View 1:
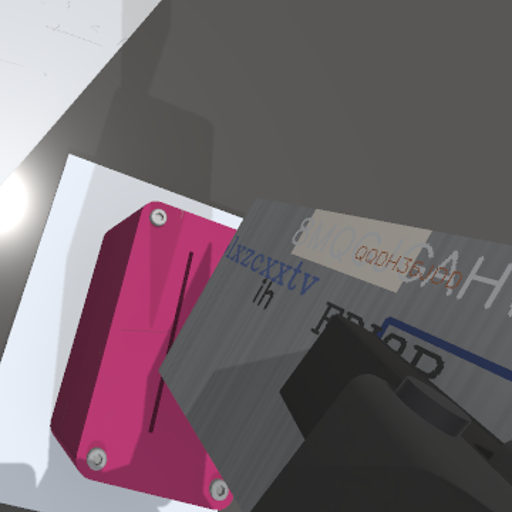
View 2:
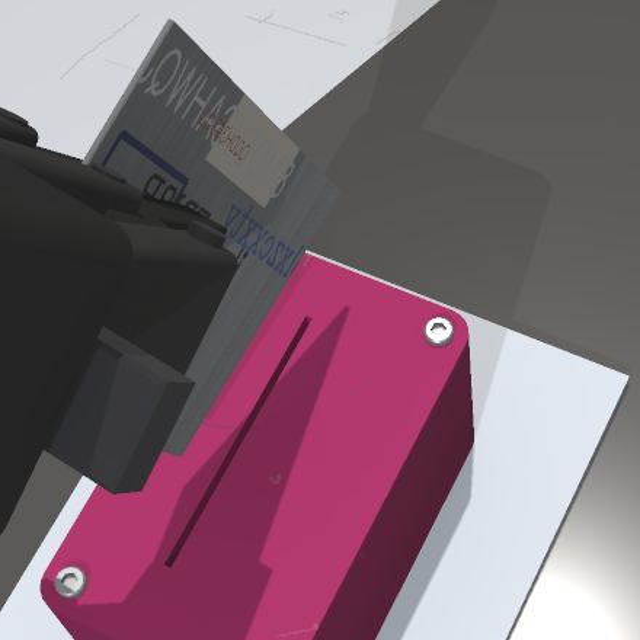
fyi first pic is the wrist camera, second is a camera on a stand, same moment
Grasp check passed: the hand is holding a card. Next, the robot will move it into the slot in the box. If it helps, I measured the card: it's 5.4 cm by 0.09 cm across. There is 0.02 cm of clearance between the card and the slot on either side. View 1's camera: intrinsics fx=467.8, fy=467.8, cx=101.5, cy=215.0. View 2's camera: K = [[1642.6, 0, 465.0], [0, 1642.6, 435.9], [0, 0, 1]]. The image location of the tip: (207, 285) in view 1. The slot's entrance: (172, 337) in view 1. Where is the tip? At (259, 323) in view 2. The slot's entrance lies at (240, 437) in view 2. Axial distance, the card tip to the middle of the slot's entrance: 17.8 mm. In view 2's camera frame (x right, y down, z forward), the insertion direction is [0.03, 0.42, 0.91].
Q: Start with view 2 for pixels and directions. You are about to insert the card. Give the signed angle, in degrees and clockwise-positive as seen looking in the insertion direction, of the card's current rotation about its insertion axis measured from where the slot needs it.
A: +8.7°
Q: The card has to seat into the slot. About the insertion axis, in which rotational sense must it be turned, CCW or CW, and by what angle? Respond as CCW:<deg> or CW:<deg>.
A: CCW:8.7
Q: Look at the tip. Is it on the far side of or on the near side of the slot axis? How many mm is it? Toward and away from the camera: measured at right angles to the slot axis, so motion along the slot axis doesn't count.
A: Far side, 11.1 mm
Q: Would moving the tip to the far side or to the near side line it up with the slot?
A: Near side
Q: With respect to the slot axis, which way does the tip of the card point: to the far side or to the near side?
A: Far side
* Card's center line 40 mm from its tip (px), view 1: (286, 343)
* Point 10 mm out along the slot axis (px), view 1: (186, 338)
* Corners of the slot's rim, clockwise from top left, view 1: (189, 253), (193, 255), (153, 429), (149, 428)
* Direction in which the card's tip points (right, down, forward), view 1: [-0.15, -0.13, 0.98]
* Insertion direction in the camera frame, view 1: [-0.26, 0.22, 0.94]
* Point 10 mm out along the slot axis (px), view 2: (232, 413)
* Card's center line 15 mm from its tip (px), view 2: (233, 308)
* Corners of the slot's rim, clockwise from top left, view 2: (303, 319), (310, 322), (173, 563), (166, 560)
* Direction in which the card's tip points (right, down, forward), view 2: [0.17, 0.10, 0.98]
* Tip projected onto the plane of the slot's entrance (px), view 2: (273, 370)
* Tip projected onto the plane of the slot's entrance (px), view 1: (180, 289)
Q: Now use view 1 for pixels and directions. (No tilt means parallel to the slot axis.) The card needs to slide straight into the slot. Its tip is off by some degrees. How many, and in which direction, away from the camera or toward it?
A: 6.5 degrees, away from the camera.
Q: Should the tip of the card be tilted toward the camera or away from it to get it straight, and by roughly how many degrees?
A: Toward the camera, 6.5°
